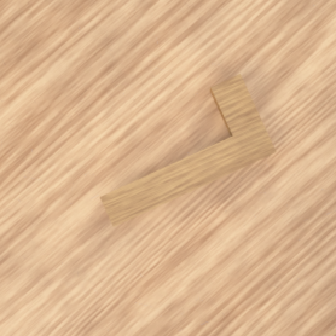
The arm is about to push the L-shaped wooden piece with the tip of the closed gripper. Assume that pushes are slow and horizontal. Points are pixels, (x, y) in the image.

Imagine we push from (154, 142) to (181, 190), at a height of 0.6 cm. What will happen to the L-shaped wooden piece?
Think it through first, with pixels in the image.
In the image, it goes mostly down.
The center of mass is at (199, 158).
The push's line passes left of the center of mass.
Pushing down, left of the center of mass, turns it counterclockwise.
Answer: It slides, and turns counterclockwise by about 25° (seen from above).
